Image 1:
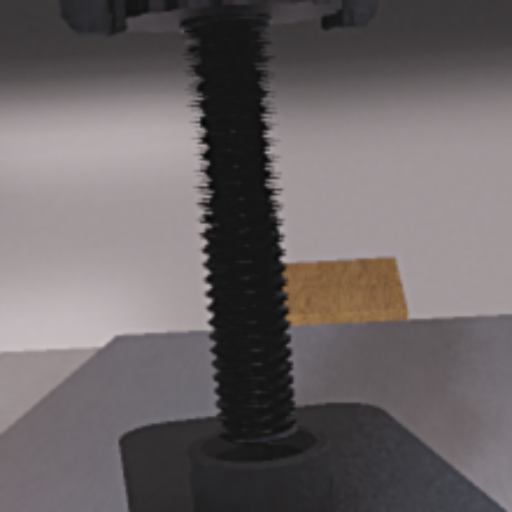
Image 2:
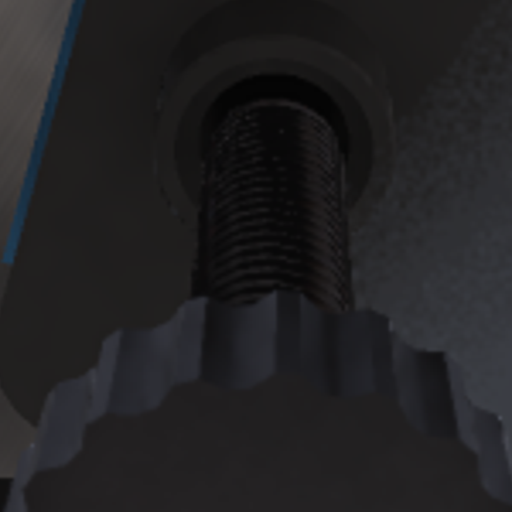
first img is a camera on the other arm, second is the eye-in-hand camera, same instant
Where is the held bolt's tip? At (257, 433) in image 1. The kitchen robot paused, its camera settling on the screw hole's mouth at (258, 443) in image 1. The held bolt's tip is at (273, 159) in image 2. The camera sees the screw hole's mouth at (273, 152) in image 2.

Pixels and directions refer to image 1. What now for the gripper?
It's lined up and straight, so guide it straight in.

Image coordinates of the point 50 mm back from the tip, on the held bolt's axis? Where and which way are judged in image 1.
(227, 41)

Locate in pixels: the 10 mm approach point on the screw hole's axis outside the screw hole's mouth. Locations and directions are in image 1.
(253, 376)

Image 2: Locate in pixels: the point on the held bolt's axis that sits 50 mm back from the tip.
(267, 492)

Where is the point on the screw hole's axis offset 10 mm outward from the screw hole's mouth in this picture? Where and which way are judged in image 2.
(273, 199)

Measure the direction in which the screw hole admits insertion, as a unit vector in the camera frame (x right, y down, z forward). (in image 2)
[0.02, -0.36, 0.93]

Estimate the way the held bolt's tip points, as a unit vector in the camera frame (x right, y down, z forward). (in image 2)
[0.02, -0.36, 0.93]

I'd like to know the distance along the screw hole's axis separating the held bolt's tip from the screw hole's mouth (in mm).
1.6 mm

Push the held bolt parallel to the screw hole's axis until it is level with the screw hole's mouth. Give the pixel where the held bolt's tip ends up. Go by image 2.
(273, 152)

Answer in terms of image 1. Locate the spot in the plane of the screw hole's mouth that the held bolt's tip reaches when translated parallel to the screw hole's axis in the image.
(258, 443)
